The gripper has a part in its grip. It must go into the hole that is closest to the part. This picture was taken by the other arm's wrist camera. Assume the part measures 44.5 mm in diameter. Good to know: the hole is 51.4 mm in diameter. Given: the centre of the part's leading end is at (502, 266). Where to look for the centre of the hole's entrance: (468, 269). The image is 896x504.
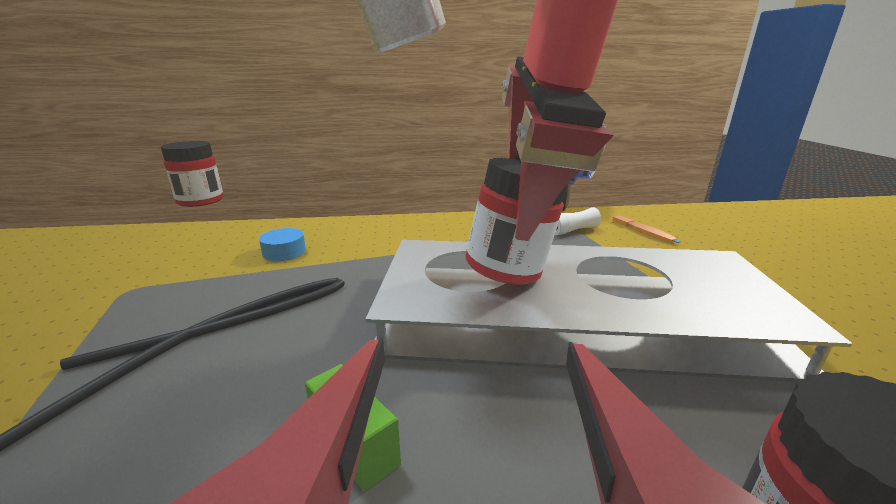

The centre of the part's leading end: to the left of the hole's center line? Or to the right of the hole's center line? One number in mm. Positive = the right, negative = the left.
+19.7

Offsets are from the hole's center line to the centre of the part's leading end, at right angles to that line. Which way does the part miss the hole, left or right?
right

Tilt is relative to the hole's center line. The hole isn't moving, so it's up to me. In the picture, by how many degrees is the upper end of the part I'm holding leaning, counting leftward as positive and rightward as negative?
-11°

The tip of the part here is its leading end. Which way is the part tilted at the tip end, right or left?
Left

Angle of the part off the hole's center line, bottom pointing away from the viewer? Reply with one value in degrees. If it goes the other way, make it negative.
-2

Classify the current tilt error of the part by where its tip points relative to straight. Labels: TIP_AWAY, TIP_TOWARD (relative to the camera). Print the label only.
TIP_TOWARD

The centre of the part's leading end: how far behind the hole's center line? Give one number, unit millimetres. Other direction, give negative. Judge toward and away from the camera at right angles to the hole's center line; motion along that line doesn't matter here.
-3.2

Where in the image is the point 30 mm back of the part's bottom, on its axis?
(515, 218)

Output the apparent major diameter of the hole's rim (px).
87 px

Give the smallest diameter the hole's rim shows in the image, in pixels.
40 px

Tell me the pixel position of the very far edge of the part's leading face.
(501, 253)

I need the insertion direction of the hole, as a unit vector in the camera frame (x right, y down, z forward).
[0.00, 0.90, 0.43]

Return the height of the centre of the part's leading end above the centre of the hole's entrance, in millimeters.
4.5 mm

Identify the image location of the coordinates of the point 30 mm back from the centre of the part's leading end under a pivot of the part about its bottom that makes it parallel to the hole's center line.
(505, 217)

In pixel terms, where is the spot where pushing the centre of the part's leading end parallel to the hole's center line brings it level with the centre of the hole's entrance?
(502, 273)

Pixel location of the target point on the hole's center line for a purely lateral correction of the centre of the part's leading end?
(468, 262)
